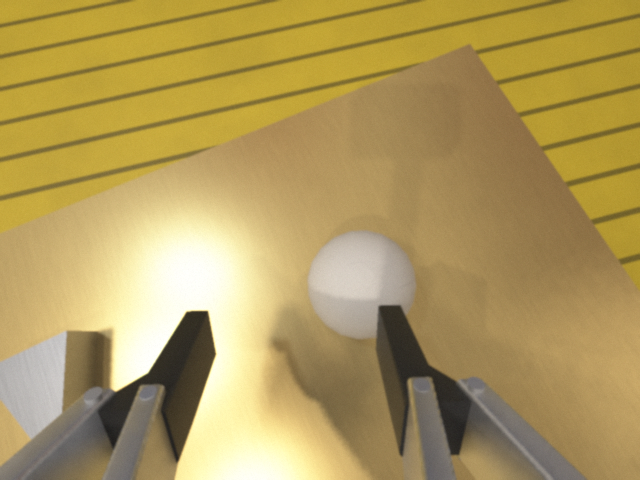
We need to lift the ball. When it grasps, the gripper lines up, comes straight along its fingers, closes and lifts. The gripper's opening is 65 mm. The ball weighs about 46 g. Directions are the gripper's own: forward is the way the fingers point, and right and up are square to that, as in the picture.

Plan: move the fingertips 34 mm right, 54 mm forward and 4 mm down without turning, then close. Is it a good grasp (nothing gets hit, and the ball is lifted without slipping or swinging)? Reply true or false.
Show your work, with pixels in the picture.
Open fingertips: (302, 270) and (423, 267)
Their height above the table: 13 mm
Way in: clear.
The fingers overlap it by 42 mm from their tips.
Width at the pads: 52 mm
Once gripped, the pads press on it head-on.
Weight: about 46 g
Center of mass: (360, 283)
The pads can hold that.
Answer: true

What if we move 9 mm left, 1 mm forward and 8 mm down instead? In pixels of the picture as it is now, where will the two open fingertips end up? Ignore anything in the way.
(195, 346) and (354, 342)

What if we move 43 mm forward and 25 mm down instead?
(240, 317) and (361, 313)

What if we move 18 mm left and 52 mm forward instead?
(204, 268) and (327, 265)

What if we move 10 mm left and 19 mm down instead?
(194, 369) and (349, 365)
